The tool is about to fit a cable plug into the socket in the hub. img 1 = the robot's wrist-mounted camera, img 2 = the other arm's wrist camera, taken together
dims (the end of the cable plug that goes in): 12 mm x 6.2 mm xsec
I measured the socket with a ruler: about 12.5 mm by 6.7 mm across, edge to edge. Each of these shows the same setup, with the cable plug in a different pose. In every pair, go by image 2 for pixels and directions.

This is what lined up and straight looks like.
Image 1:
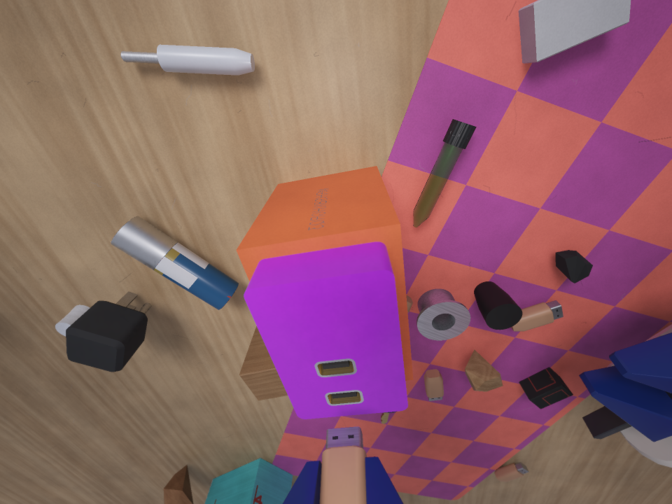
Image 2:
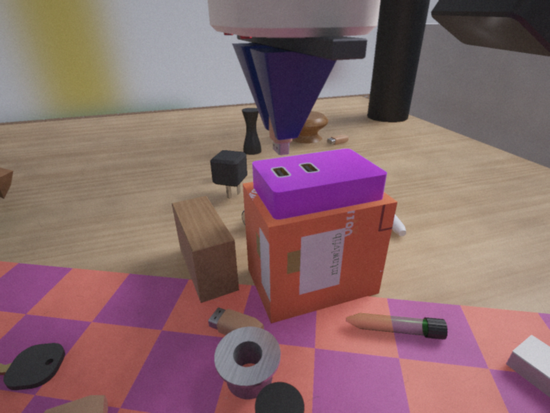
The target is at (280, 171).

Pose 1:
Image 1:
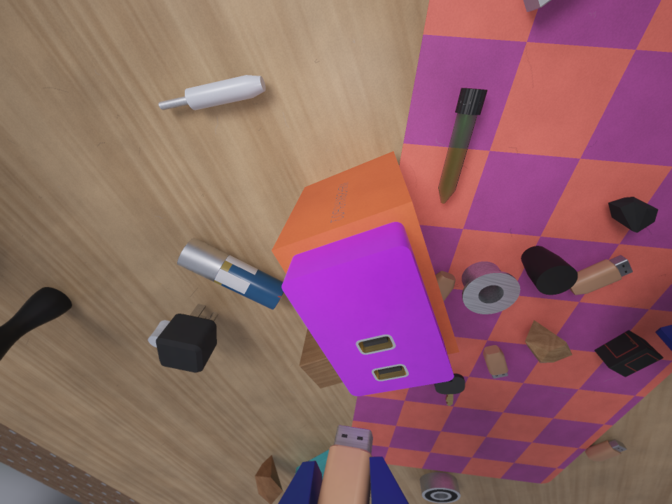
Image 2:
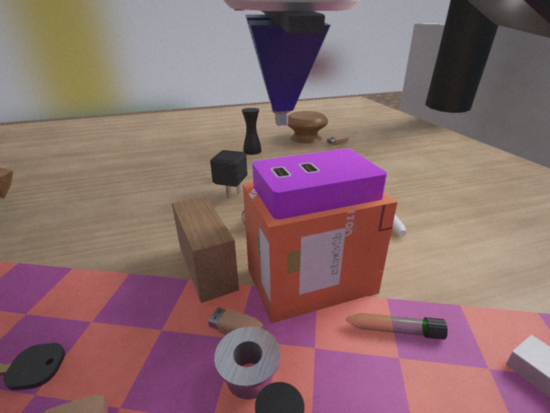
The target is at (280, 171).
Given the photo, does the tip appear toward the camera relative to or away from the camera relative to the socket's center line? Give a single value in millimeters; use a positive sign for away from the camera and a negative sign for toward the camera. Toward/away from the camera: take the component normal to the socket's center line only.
13.7
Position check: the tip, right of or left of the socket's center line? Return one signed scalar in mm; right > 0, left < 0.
0.5
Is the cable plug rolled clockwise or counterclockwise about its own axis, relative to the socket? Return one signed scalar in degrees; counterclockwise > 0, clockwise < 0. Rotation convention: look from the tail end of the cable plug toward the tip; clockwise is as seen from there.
-13
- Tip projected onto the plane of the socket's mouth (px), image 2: (281, 162)
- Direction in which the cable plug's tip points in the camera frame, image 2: [0.05, 0.93, 0.37]

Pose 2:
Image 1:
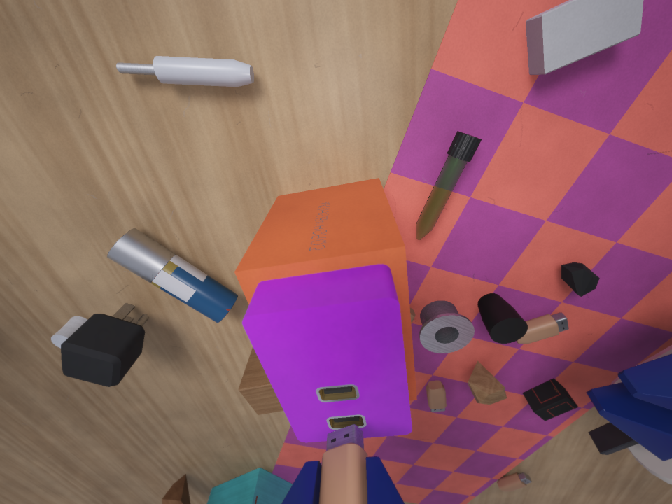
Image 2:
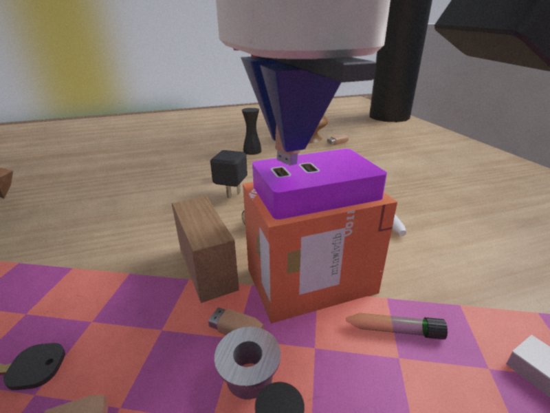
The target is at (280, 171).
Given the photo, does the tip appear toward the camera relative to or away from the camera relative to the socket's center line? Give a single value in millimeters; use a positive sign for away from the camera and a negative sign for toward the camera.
1.2
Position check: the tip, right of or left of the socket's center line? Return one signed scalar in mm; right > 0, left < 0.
3.5
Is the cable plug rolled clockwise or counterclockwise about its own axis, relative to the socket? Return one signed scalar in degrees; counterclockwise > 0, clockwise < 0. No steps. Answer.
23
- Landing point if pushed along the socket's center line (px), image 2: (286, 171)
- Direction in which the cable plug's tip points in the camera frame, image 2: [-0.06, 0.88, 0.48]

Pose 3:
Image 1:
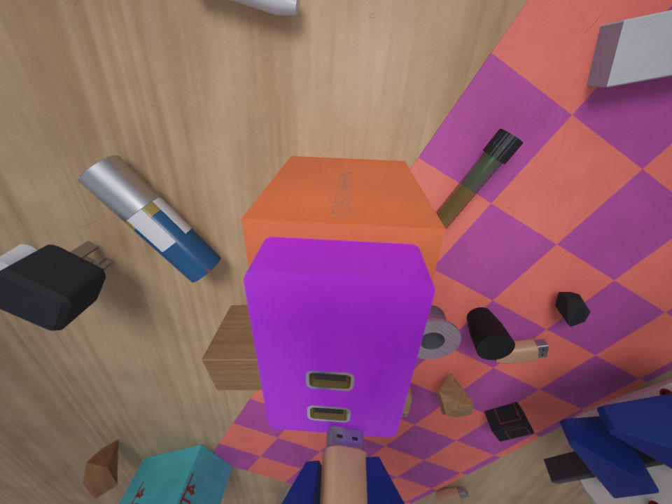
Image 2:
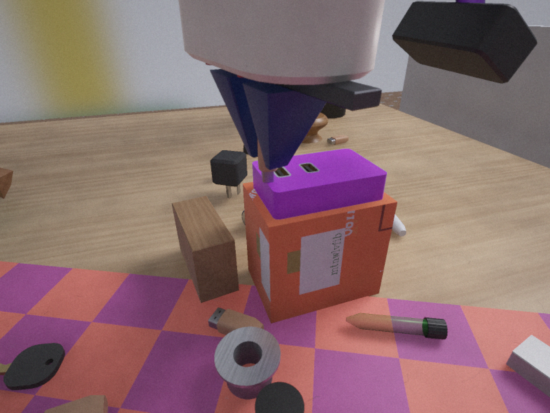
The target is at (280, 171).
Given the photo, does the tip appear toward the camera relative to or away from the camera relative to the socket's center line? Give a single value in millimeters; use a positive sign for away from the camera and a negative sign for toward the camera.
-8.6
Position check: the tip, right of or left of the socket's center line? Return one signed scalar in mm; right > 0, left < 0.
-7.5
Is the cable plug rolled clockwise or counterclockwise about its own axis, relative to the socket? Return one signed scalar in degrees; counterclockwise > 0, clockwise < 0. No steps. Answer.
-13
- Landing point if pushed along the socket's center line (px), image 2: (267, 178)
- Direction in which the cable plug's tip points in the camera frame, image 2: [-0.01, 0.85, 0.52]

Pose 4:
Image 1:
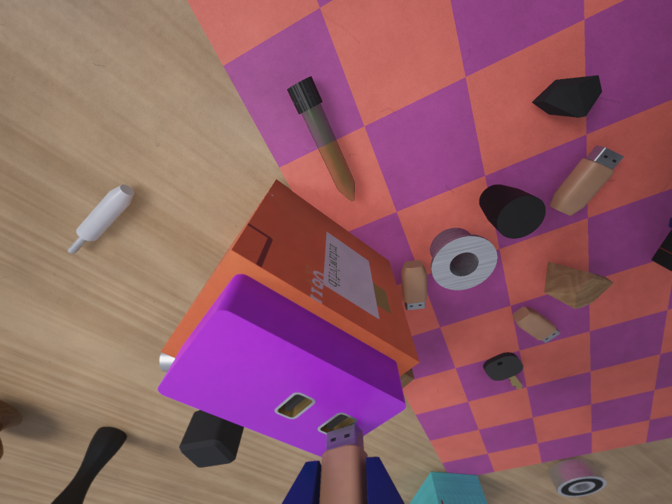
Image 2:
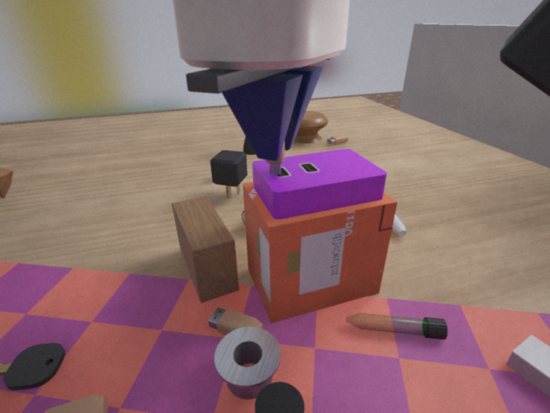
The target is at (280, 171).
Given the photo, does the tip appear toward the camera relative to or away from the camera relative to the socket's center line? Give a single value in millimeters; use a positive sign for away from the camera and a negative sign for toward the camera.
-1.2
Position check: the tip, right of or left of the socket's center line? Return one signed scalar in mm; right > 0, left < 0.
-3.1
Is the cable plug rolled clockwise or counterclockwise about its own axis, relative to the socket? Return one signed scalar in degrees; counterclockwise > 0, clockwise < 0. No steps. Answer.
-22
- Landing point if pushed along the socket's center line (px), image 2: (275, 172)
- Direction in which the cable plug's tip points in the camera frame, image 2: [0.01, 0.88, 0.48]
